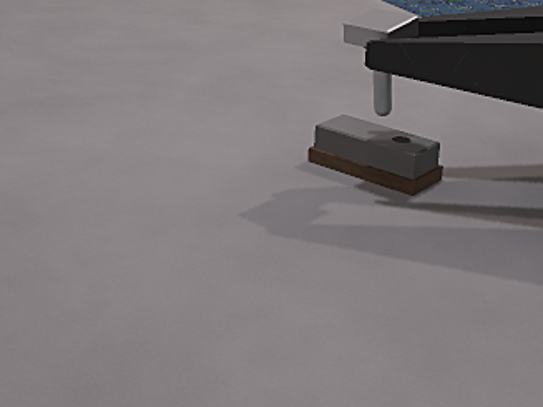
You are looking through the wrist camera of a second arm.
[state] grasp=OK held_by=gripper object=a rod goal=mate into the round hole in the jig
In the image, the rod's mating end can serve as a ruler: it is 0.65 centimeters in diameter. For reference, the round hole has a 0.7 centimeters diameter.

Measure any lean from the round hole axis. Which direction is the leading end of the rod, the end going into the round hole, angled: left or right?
right
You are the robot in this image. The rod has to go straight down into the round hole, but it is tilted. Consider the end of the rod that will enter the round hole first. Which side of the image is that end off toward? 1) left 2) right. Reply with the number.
2
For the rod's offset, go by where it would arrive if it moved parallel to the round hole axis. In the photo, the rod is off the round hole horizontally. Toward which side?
The left side
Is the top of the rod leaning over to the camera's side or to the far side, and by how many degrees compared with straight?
To the camera's side, 6.1 degrees.
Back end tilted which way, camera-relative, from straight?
Toward the camera.
